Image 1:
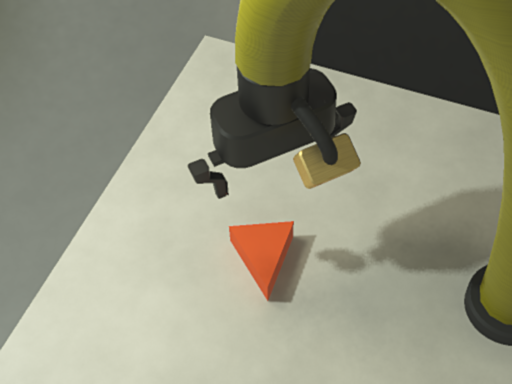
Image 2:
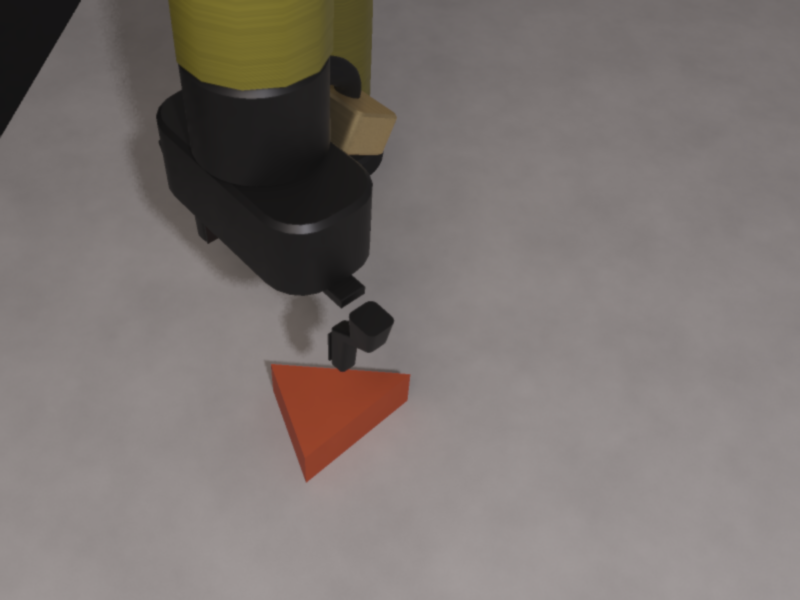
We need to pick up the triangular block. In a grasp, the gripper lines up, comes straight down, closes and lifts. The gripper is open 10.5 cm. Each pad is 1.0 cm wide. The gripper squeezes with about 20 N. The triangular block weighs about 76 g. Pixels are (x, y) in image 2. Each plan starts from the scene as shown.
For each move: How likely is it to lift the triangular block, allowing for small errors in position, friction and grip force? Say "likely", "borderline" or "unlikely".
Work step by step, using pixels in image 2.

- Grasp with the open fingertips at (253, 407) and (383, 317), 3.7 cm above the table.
Way in: clear.
Between the pads: nothing. They close 0.7 cm short of it.
Answer: unlikely

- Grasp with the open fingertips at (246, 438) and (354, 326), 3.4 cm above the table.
Way in: clear.
Between the pads: nothing. They close 0.4 cm short of it.
Answer: unlikely

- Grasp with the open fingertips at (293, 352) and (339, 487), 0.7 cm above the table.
Way in: clear.
The fingers overlap it by 2.2 cm from their tips.
Width at the pads: 5.8 cm
Once gripped, the pads press on it about 25° from head-on.
Weight: about 76 g
Center of mass: (329, 410), 0.9 cm horizontally from the middle of where it's gripped
The pads can hold that.
Answer: likely
